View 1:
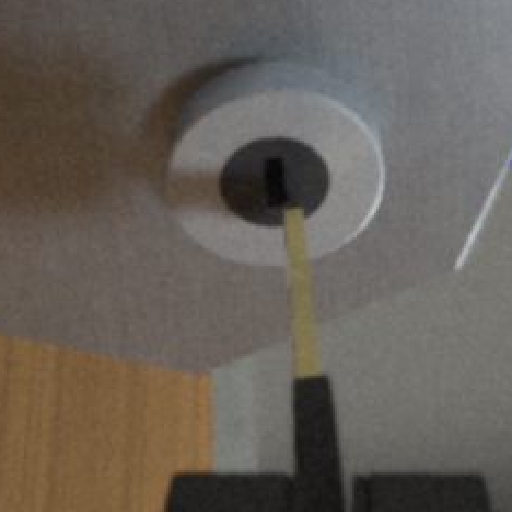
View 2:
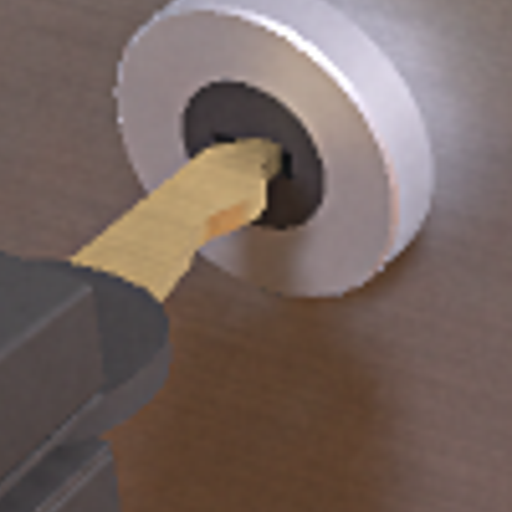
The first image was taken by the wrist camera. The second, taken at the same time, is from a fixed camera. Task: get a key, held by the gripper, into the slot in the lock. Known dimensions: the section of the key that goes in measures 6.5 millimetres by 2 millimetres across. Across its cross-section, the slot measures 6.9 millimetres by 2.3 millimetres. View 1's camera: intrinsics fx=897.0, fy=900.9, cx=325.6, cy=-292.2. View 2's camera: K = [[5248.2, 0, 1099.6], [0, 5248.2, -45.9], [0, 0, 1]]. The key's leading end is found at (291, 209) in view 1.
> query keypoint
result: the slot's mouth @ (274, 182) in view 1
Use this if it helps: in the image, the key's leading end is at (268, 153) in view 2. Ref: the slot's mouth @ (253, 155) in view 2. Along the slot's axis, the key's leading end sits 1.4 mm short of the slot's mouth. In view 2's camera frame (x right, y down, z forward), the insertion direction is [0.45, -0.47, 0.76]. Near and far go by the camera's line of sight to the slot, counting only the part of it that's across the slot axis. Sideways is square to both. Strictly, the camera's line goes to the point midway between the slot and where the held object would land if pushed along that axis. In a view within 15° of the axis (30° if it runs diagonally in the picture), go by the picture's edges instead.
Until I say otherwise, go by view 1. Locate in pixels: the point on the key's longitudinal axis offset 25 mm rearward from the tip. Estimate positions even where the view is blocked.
(313, 455)
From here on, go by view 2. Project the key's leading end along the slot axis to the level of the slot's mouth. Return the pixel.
(279, 143)
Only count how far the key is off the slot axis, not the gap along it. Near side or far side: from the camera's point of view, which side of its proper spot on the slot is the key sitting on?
Near side
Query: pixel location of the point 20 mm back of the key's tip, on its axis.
(111, 283)
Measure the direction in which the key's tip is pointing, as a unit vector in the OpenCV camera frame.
[0.41, -0.42, 0.81]
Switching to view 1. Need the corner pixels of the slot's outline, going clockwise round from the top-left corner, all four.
(262, 158), (283, 156), (287, 206), (266, 207)
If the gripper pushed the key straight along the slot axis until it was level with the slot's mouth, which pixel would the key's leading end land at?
(291, 199)
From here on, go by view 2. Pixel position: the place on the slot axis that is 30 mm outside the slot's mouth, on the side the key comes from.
(4, 372)
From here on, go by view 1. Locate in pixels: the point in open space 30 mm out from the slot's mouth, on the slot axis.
(272, 477)
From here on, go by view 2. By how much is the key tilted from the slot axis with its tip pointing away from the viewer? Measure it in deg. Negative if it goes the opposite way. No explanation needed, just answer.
+4
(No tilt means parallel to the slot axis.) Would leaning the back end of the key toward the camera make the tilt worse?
Yes
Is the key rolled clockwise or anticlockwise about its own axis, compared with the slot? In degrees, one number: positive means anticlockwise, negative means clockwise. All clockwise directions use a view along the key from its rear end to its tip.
-3
